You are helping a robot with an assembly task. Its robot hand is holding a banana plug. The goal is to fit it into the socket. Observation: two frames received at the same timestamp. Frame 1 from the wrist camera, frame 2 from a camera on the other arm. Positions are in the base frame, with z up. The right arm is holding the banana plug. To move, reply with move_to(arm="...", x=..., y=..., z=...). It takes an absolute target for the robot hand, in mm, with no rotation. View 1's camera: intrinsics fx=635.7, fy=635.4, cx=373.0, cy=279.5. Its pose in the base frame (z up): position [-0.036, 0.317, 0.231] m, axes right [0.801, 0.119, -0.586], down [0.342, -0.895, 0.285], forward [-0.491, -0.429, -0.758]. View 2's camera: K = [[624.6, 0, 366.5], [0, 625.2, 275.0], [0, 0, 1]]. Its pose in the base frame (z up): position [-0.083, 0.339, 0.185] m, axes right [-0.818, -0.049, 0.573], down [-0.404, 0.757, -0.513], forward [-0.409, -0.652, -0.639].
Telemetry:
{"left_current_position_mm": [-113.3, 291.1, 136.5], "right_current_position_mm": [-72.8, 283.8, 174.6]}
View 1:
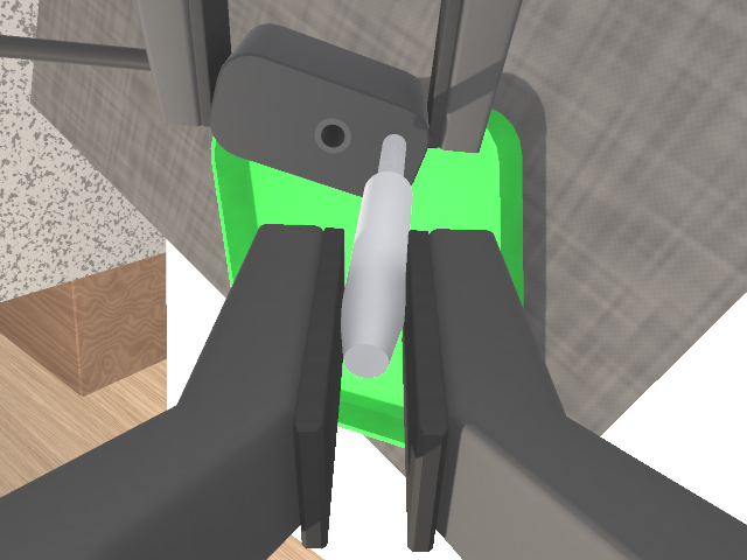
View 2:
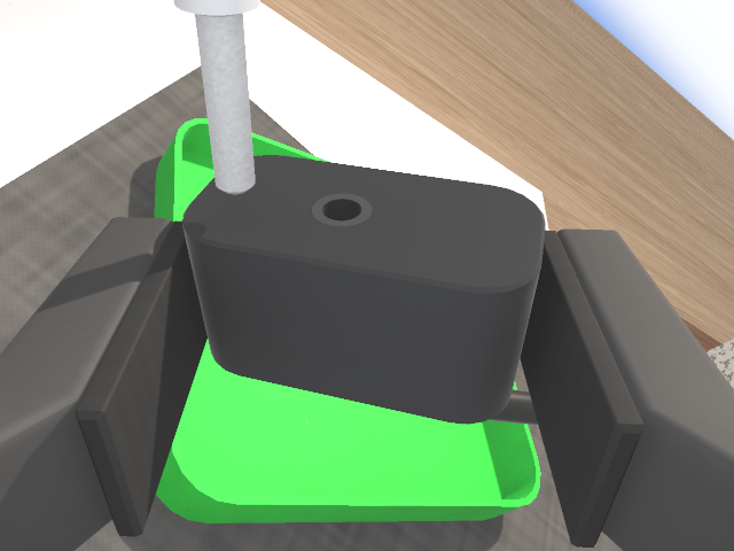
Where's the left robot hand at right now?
[-113.3, 291.1, 136.5]
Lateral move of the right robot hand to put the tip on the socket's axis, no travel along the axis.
move_to(arm="right", x=-81.7, y=282.5, z=180.6)
